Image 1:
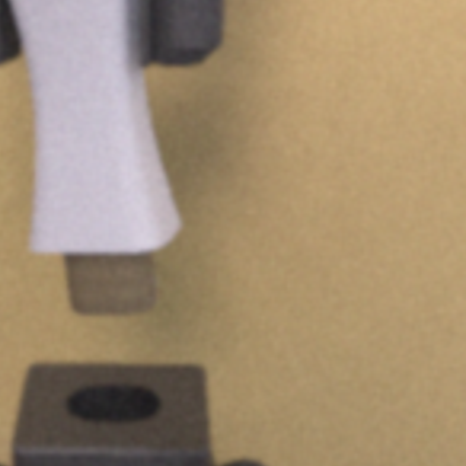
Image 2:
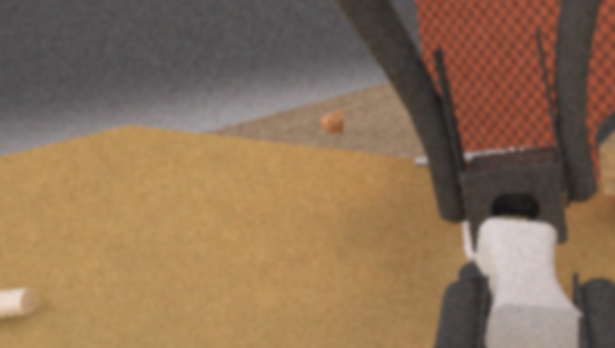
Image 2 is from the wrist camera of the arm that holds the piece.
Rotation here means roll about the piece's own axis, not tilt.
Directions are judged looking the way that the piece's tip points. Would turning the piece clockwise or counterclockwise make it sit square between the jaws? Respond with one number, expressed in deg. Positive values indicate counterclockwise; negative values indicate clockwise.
10
